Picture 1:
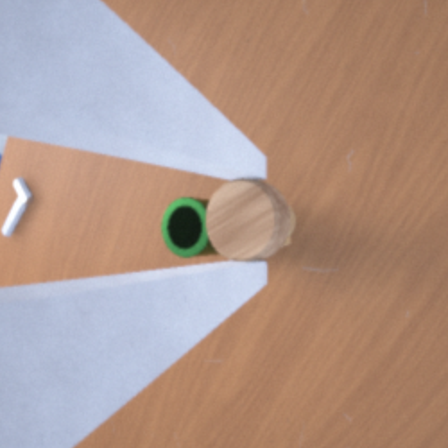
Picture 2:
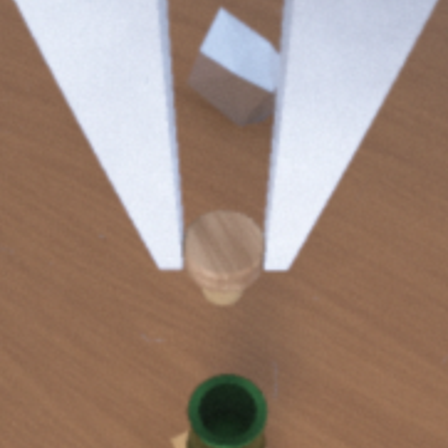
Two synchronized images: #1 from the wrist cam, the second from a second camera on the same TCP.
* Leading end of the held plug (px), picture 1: [277, 220]
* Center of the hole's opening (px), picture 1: [184, 227]
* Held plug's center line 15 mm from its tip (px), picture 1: [256, 220]
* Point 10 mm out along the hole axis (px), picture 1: [168, 227]
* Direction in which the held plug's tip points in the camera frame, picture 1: [0.37, -0.02, 0.93]
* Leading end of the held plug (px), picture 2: [222, 286]
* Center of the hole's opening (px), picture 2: [227, 410]
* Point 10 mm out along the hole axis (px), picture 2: [228, 398]
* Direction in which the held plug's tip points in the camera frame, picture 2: [-0.02, 0.54, 0.84]
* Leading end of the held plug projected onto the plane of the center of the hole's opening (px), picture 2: [222, 291]
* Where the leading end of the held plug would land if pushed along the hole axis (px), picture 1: [280, 221]

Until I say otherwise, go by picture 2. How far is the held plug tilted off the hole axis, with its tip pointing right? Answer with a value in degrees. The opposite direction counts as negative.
-1

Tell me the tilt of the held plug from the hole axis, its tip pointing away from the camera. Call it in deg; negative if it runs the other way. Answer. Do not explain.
1

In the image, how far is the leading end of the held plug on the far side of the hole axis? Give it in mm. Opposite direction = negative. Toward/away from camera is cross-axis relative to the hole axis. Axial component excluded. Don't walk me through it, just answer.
39.8

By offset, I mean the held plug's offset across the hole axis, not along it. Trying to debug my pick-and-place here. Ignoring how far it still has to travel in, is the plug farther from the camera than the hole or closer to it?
Farther
